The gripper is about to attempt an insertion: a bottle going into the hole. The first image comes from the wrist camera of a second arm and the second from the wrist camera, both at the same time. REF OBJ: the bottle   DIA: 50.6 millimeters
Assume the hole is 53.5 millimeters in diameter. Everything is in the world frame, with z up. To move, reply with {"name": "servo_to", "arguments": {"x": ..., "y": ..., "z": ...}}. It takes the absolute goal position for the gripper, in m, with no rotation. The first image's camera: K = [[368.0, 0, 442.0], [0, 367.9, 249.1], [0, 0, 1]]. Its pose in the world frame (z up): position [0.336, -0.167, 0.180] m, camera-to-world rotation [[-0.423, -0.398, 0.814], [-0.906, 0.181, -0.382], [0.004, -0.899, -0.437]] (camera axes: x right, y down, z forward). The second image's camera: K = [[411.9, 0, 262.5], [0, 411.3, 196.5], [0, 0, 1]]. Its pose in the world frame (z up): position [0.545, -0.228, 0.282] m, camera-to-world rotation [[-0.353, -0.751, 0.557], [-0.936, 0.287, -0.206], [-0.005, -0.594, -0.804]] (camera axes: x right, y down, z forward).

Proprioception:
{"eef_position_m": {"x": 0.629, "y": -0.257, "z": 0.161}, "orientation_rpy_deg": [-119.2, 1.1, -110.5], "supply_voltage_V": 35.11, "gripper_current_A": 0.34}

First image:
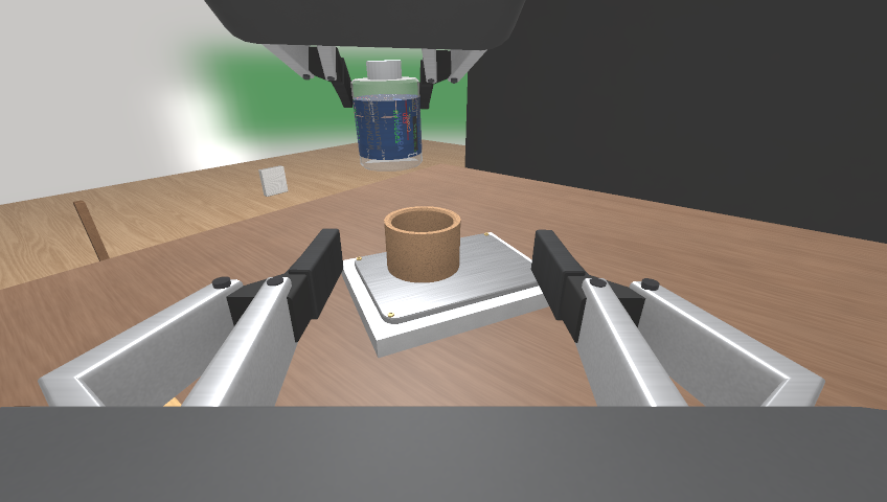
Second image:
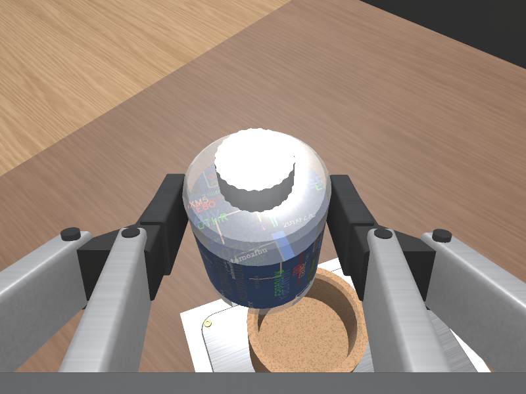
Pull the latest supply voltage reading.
35.11 V

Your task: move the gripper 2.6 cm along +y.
{"name": "servo_to", "arguments": {"x": 0.629, "y": -0.231, "z": 0.161}}
